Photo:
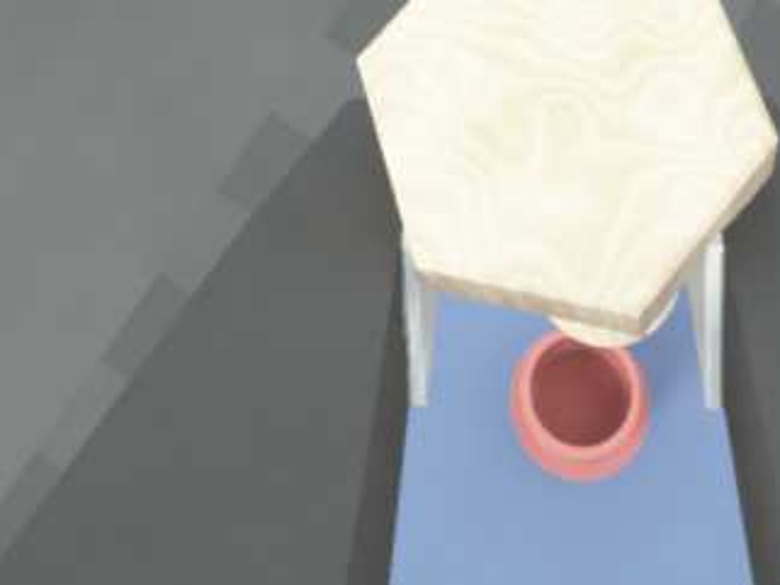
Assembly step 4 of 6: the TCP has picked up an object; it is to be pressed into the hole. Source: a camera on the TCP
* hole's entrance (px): (580, 390)
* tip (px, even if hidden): (605, 267)
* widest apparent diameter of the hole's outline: 113 px
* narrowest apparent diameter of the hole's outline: 102 px
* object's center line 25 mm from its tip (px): (593, 220)
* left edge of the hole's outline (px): (529, 390)
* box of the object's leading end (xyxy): [541, 200, 671, 337]
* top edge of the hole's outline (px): (577, 334)
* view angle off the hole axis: 5.3°
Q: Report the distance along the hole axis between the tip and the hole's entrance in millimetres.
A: Hard to tell when looking along the axis: about 71 to 98 mm. A look from the side would help.
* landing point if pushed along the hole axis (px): (594, 366)
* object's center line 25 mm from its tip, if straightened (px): (611, 219)
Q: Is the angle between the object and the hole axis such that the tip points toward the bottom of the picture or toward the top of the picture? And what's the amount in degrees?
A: 0.0°
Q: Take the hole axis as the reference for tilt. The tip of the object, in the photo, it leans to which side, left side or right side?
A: right
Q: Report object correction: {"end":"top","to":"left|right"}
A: {"end":"top","to":"right"}
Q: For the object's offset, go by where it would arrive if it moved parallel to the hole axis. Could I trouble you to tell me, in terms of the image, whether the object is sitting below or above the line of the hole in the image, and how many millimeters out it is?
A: Above, 3.3 mm
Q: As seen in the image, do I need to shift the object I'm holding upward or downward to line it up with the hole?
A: downward
